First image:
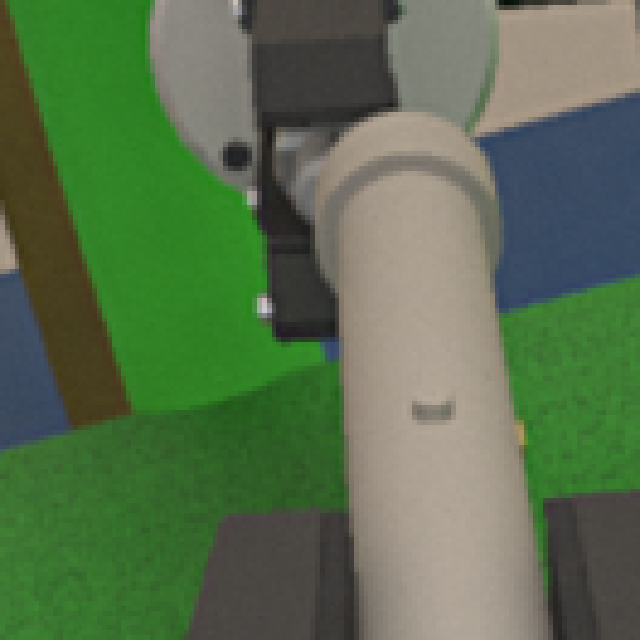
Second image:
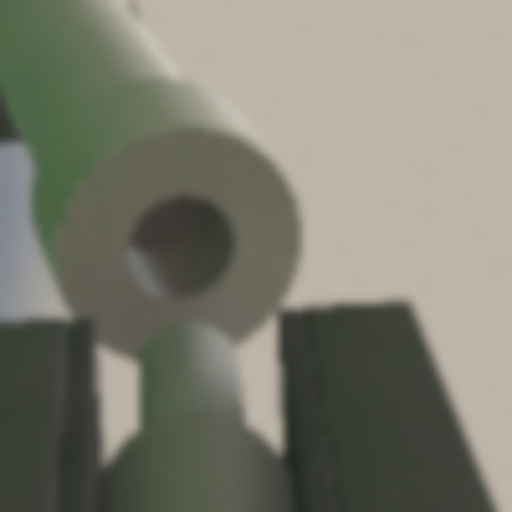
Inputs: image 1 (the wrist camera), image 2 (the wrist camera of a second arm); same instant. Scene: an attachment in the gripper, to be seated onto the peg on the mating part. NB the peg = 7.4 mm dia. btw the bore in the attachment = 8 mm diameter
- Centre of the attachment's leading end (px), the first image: (404, 193)
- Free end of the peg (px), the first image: (327, 195)
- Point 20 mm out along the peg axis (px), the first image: (328, 242)
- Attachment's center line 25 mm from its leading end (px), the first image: (417, 308)
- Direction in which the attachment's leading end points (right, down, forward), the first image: [-0.06, -0.31, 0.95]
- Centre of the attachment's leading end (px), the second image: (181, 247)
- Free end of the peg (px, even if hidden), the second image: (188, 363)
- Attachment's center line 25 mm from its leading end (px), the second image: (112, 130)
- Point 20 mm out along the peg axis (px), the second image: (181, 247)
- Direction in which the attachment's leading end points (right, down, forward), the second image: [0.20, 0.19, -0.96]
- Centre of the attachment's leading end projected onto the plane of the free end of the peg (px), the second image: (182, 259)
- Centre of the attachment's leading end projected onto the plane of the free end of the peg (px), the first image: (403, 189)

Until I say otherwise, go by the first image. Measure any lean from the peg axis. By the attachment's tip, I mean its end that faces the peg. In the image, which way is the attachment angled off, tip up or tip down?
Tip up

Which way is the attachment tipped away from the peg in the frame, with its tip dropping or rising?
rising

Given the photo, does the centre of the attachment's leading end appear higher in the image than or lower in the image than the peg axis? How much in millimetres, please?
0.5 mm higher

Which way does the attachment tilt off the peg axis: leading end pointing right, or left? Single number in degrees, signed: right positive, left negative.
0
